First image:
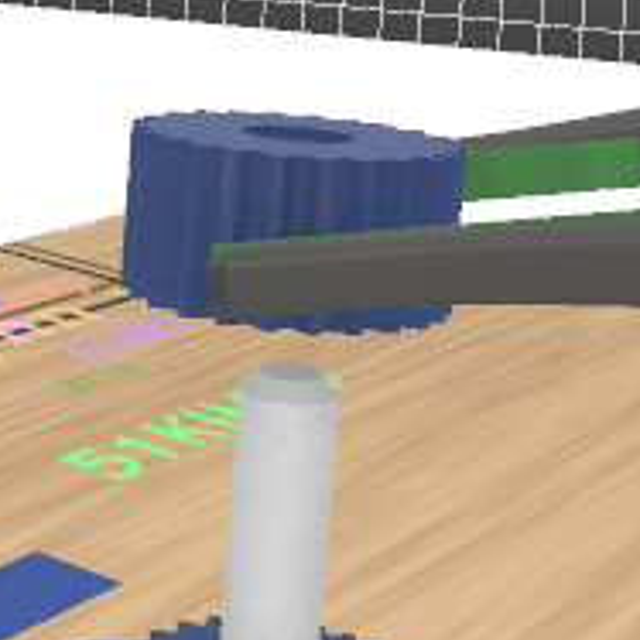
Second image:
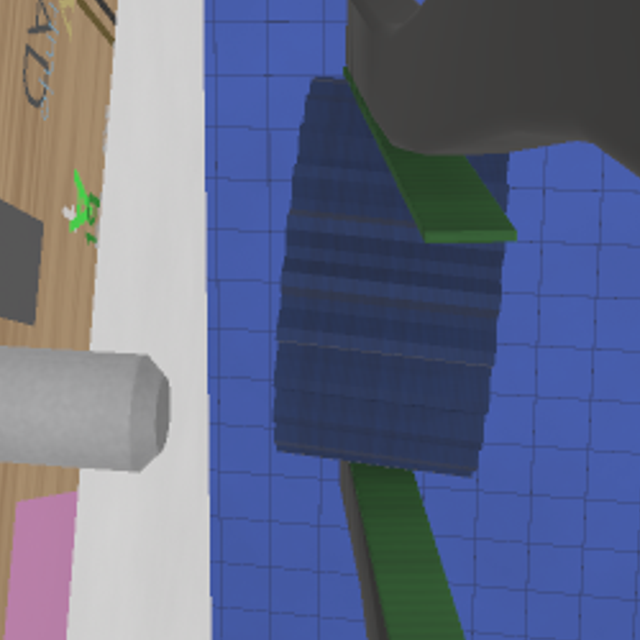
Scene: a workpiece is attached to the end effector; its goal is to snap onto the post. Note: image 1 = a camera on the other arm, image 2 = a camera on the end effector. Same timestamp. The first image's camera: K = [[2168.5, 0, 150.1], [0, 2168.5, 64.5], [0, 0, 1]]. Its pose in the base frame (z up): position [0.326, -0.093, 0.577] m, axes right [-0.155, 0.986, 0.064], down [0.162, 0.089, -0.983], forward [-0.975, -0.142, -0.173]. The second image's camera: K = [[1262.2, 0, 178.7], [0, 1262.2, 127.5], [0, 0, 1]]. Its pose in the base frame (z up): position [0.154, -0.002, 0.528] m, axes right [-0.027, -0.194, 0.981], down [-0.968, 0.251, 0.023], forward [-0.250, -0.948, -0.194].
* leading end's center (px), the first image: (285,296)
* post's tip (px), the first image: (290,371)
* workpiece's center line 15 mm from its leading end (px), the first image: (296,150)
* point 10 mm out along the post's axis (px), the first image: (297,283)
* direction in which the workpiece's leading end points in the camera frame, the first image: [-0.07, 0.99, 0.10]
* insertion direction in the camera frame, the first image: [-0.06, 0.98, 0.17]
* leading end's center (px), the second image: (297,261)
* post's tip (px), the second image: (163,414)
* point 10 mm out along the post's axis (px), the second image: (267,421)
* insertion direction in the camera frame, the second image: [-0.98, -0.02, 0.19]
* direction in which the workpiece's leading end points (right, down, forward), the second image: [-0.98, -0.09, 0.17]
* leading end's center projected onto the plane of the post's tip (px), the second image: (158,255)
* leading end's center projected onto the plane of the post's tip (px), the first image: (275,418)

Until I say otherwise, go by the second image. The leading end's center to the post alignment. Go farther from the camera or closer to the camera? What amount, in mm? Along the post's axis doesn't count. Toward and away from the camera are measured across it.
farther, 6.6 mm

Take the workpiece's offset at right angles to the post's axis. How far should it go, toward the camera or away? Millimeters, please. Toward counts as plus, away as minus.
-6.6 mm

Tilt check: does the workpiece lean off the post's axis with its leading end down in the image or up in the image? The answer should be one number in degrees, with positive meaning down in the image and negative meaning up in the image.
-4

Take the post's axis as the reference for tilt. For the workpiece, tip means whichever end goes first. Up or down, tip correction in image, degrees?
Down 4°

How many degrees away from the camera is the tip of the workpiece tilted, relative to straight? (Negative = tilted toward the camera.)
-2°

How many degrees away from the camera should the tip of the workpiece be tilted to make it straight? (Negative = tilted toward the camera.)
2°

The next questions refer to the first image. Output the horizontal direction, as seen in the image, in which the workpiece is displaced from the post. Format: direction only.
left

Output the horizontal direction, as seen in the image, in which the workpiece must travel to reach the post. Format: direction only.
right
